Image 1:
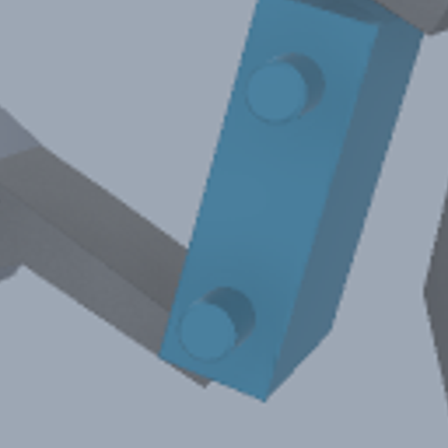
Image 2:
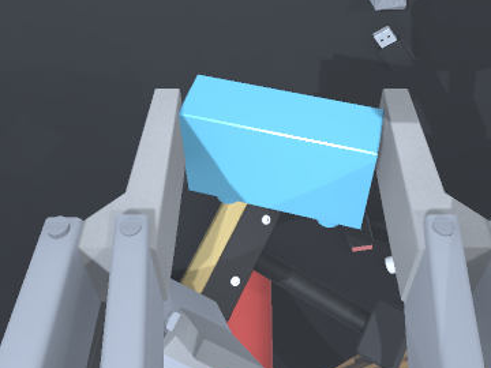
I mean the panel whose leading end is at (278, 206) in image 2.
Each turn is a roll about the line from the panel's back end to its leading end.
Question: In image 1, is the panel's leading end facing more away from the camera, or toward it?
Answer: Toward
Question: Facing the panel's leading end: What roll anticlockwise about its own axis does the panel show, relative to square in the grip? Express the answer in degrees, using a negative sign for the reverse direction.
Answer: 15.2
